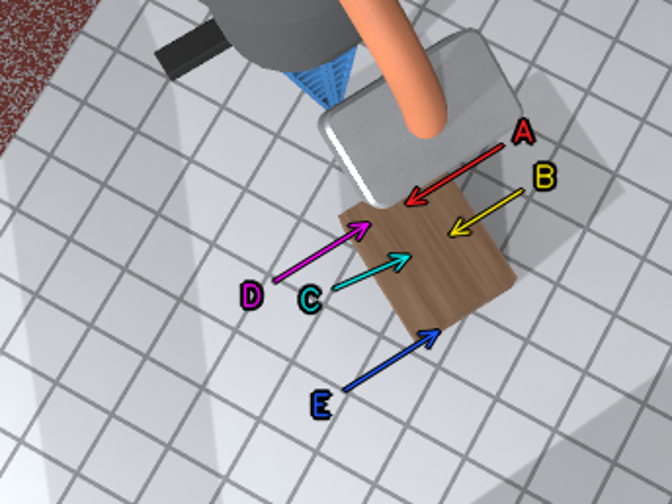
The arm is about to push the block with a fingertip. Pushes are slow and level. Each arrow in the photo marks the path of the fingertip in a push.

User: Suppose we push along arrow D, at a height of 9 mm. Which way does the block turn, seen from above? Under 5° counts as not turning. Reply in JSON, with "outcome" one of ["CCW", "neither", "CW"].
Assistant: {"outcome": "CW"}

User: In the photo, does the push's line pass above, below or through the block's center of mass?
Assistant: Above it

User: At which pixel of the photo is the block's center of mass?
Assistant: [427, 252]

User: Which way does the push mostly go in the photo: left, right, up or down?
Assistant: right

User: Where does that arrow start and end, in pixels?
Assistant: From [275, 281] to [367, 224]
